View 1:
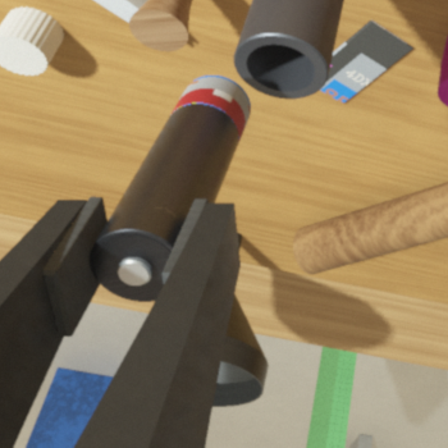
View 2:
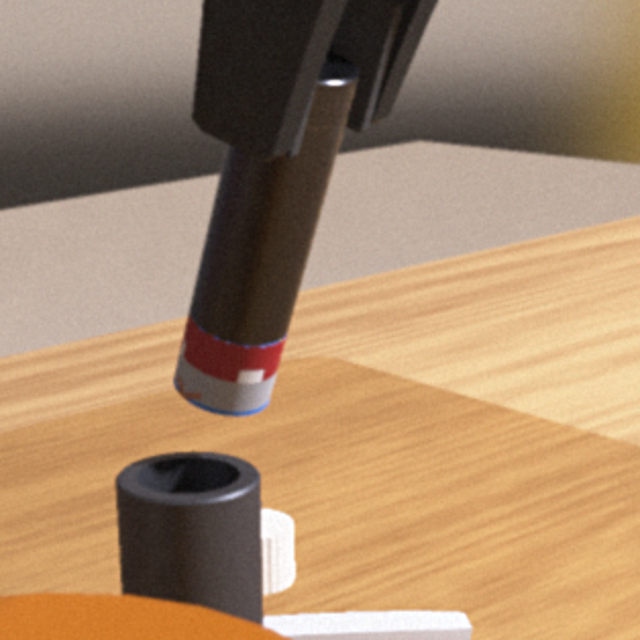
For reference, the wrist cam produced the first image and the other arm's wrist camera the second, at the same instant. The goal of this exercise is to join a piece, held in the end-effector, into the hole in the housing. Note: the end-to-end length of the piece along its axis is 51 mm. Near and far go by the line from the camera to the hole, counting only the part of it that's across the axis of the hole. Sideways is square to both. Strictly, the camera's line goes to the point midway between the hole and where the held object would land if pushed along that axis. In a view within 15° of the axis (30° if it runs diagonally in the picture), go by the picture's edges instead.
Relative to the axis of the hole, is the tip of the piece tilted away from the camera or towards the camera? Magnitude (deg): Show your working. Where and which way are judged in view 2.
If it were straight, the piece would be seen about 73° from end-on
It's seen about 59° from end-on
Its tail end leans 73 - 59 = 14° towards the camera, so its tip points away from the camera
Answer: away, 14°
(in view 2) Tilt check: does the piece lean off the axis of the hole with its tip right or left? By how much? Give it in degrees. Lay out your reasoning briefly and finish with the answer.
Tip at (220, 390)
30 mm back along its center line: (268, 203)
If it were straight, that would be at (215, 183)
The difference has a component of 50.9 px right
At about 7.37 px/mm, that's 50.9 / 7.37 = 6.9 mm
Its tail end leans asin(6.9 / 30) = 13° that way, so its tip points left
Answer: left, 13°
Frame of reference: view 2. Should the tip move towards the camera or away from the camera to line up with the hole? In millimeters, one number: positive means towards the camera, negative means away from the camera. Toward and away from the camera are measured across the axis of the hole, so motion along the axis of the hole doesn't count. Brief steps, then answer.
View 2: tip at (220, 390), hole at (187, 475)
View 1: tip at (217, 104), hole at (280, 68)
Let g be the gap along the axis, d the offset away from view 2's camera, and s the offset to the right in view 2
s ≈ 5.1 mm
In view 2 it looks 12.1 mm out along the axis: 0.94 g + 0.35 d = 12.1
In view 1 it looks -10.8 mm across the axis (right is positive): -0.58 d - 0.81 s = -10.8
Solving: g = 8.6 mm, d = 11.5 mm
Answer: 11.5
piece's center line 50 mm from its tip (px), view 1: (136, 268)
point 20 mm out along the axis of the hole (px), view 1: (260, 142)
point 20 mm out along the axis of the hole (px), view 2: (182, 337)
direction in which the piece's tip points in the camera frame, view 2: [-0.15, 0.81, 0.57]
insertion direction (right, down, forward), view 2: [0.06, 0.94, 0.34]
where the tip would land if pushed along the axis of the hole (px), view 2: (222, 447)
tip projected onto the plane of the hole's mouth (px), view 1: (227, 74)
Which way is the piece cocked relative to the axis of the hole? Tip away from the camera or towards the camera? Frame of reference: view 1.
away
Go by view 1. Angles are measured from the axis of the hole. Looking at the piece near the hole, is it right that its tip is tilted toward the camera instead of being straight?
No
